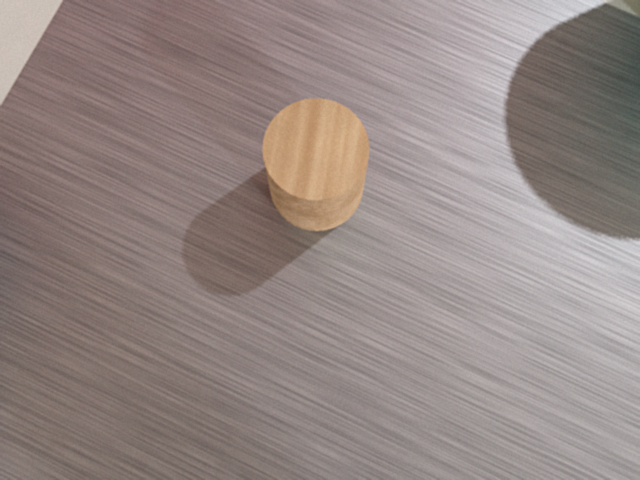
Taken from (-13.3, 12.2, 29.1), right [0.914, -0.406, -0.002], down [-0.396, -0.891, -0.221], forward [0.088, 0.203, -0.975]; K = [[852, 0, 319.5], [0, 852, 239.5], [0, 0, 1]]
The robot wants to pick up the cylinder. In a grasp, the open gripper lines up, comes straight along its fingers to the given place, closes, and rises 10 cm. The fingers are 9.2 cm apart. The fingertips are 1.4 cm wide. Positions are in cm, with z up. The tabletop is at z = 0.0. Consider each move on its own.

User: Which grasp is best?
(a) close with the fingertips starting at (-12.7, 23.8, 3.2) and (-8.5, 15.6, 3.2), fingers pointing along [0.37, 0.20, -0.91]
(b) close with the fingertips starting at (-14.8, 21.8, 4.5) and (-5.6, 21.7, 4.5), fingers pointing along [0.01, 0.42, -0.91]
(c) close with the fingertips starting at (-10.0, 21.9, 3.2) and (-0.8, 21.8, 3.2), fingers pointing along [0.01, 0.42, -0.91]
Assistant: (a)
